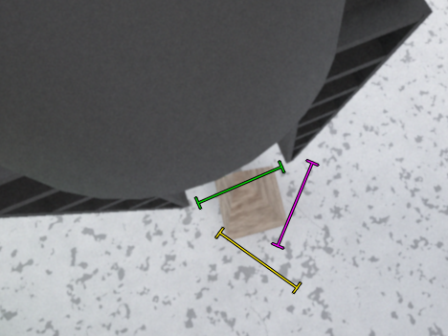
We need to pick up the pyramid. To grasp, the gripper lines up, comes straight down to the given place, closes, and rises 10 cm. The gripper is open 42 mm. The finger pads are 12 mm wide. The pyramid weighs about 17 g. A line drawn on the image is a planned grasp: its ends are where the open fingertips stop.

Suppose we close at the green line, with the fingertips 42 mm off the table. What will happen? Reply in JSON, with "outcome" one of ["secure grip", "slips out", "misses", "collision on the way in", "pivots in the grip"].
{"outcome": "secure grip"}
